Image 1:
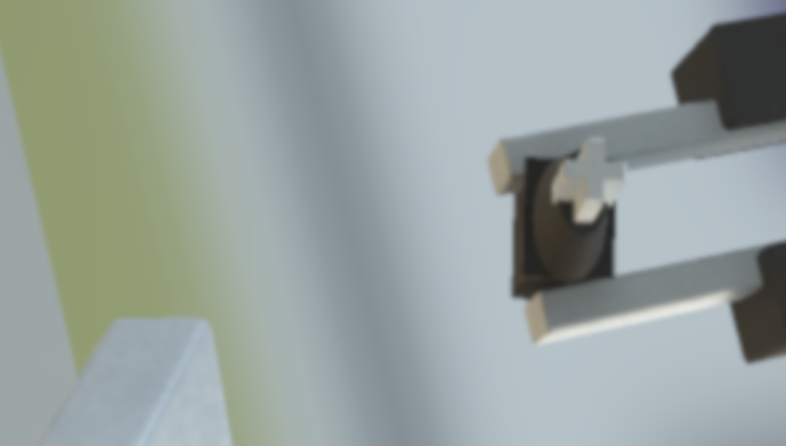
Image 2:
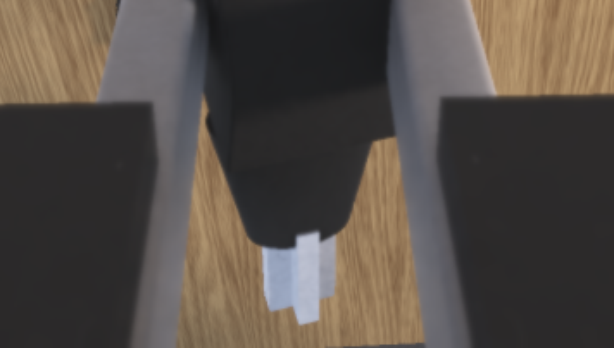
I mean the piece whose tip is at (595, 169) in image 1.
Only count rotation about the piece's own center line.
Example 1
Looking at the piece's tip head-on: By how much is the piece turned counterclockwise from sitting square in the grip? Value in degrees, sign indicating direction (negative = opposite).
-15
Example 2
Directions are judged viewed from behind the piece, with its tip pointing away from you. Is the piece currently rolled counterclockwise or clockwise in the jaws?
counterclockwise
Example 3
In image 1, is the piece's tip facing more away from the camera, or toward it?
toward
